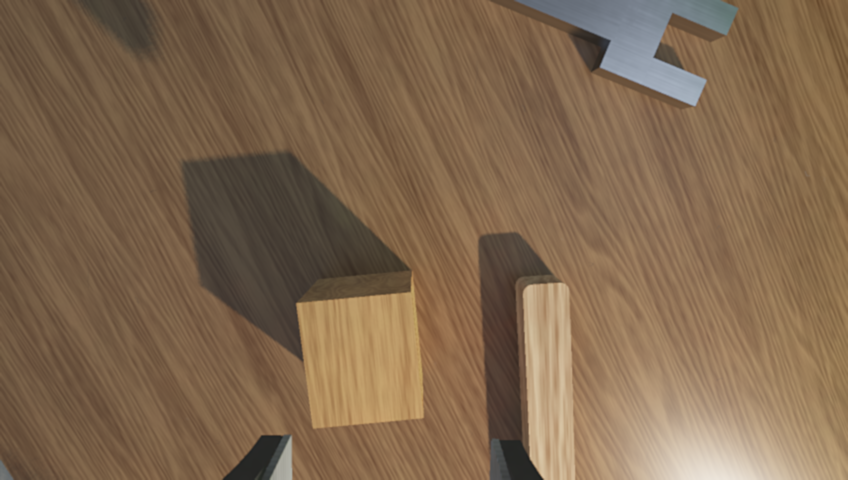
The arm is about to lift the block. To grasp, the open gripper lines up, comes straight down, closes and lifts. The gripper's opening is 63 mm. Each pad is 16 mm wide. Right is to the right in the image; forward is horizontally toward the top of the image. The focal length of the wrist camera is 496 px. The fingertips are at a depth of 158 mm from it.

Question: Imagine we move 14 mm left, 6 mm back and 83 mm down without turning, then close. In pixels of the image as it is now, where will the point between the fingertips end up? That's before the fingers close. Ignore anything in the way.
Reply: (372, 373)

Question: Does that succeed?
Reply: Yes
